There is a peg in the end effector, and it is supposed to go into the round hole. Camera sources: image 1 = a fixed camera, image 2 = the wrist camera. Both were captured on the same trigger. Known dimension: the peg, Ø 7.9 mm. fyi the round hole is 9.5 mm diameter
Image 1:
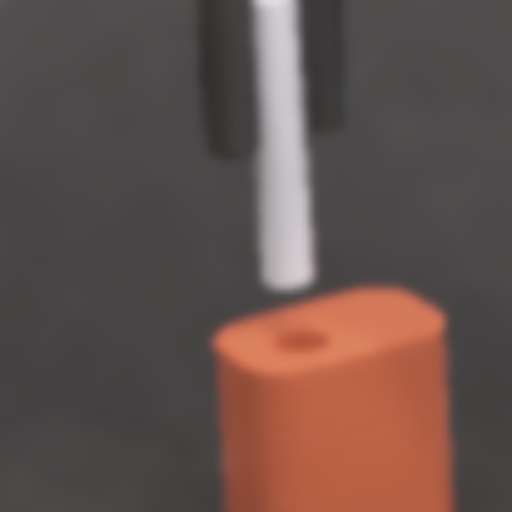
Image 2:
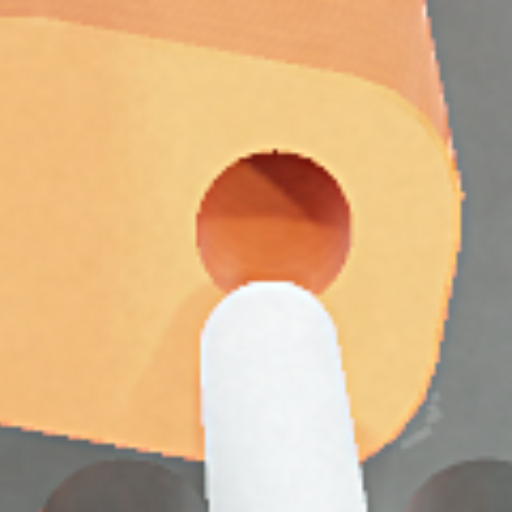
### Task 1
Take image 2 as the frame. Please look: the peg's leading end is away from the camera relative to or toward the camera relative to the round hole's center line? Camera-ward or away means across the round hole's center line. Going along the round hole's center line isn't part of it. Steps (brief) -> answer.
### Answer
Image 2: tip at (268, 352), round hole at (274, 230)
Image 1: tip at (288, 277), round hole at (300, 342)
Let g be the gap along the axis, d the offset away from image 2's camera, and s the offset to the right in image 2
s ≈ -0.5 mm
In image 2 it looks 6.4 mm out along the axis: 0.36 g + 0.93 d = 6.4
In image 1 it looks 10.3 mm out along the axis: 0.93 g + 0.29 d - 0.23 s = 10.3
Solving: g = 10.0 mm, d = 3.0 mm
Answer: Away
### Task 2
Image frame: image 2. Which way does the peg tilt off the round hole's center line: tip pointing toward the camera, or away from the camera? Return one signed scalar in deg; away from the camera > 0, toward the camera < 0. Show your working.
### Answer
If it were straight, the peg would be seen about 23° from end-on
It's seen about 21° from end-on
Its back end leans 23 - 21 = 2° toward the camera, so its tip points away from the camera
Answer: 2
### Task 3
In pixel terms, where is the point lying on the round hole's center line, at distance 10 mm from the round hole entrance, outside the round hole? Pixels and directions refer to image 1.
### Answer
(297, 283)
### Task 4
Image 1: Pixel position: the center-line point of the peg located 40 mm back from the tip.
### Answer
(272, 45)
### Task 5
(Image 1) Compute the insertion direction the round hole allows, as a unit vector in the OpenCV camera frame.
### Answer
[0.04, 0.99, 0.16]
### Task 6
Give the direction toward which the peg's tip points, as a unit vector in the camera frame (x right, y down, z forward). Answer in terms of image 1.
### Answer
[0.04, 0.98, 0.21]
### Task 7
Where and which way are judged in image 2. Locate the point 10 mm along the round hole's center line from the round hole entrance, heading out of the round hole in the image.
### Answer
(276, 299)
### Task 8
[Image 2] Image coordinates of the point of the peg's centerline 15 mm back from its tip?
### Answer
(282, 468)
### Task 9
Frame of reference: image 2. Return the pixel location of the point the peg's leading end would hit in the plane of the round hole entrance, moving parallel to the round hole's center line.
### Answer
(267, 278)
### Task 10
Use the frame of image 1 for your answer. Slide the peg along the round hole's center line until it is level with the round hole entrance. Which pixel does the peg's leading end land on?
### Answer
(291, 336)
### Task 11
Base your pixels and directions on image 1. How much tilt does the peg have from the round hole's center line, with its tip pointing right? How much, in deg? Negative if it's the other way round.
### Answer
0
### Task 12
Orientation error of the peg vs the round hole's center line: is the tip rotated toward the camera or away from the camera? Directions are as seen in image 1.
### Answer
Away
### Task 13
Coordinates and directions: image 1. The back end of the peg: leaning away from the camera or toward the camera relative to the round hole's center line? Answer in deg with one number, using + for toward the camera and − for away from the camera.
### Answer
3
